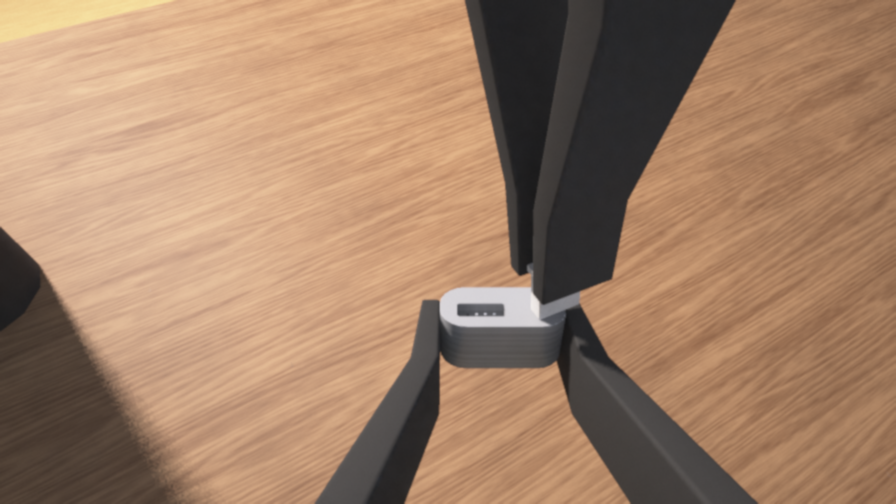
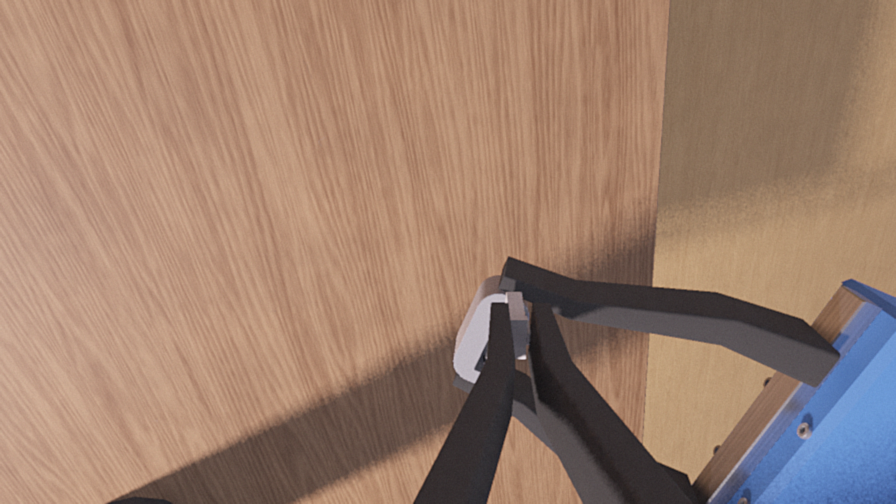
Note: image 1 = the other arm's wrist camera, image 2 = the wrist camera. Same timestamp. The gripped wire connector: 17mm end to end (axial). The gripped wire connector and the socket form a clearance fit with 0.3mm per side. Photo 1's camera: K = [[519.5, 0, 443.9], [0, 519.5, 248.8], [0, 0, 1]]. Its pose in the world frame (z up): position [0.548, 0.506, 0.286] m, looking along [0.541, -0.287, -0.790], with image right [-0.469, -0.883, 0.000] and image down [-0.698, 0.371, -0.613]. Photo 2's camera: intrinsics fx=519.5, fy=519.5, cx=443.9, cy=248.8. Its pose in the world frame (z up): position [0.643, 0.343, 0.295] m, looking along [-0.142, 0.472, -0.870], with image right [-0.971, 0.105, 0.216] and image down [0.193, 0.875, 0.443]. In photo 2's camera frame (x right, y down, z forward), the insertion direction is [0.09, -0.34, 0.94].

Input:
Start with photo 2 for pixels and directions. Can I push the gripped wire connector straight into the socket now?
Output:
Not yet. Swing the gripped wire connector's back end 3° to the left and 8° nearer to the camera, pivoting on its leading end. Turn it 22° clockwise, as seen from its back end. Move the gripped wire connector 8.5 mm to the left and 19.0 mm further from the camera. Then slide it straight in.
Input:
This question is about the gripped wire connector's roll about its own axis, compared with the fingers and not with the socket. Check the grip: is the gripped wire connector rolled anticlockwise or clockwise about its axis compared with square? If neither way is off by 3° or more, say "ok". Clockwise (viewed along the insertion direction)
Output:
ok
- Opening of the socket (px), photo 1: (481, 309)
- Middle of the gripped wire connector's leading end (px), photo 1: (555, 306)
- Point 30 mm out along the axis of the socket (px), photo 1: (485, 217)
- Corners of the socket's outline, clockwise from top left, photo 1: (456, 303), (504, 303), (506, 316), (457, 316)
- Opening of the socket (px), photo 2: (488, 357)
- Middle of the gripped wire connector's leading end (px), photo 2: (513, 308)
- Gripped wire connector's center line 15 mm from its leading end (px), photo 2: (516, 336)
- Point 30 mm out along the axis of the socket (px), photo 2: (487, 412)
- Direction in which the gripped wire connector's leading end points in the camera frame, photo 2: [0.04, -0.46, 0.88]
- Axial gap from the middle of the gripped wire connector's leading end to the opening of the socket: 1.1 mm
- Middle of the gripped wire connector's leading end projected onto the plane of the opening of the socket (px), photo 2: (512, 307)
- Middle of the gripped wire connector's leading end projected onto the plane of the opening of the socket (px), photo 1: (554, 309)
